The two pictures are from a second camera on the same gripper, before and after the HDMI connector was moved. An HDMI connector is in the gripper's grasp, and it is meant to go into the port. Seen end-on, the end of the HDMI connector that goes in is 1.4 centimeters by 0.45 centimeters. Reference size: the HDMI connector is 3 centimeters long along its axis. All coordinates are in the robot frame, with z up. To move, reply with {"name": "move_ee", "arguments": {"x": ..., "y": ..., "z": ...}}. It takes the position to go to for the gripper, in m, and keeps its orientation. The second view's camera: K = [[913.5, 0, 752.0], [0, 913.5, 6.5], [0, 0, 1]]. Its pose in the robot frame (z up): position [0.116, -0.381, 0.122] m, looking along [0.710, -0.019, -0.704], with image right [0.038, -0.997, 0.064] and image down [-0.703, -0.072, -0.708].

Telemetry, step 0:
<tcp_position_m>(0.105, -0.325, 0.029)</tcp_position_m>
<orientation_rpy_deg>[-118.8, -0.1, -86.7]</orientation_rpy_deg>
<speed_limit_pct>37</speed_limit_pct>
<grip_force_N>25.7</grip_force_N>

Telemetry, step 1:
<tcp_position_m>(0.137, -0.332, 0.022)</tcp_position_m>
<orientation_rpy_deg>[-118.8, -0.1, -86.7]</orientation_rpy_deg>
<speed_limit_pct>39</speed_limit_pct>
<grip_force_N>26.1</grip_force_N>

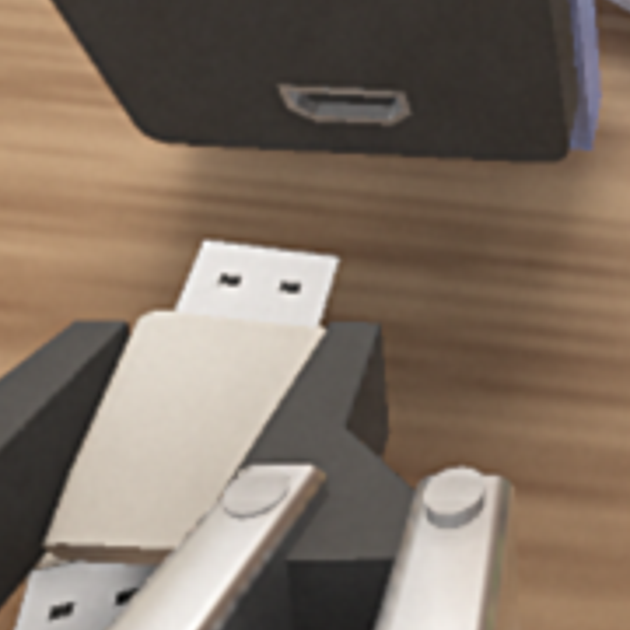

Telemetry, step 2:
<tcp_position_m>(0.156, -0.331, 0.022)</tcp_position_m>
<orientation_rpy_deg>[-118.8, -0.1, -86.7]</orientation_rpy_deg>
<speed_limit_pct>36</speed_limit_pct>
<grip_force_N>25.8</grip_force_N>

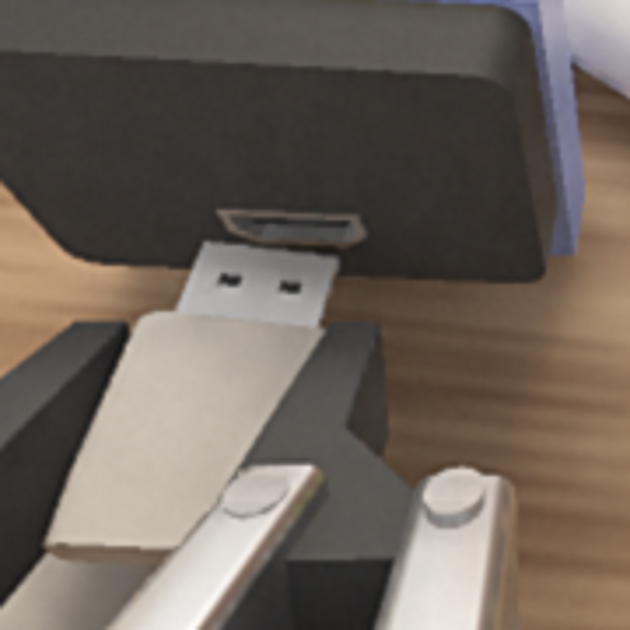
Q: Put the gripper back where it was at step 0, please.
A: {"name": "move_ee", "arguments": {"x": 0.105, "y": -0.325, "z": 0.029}}
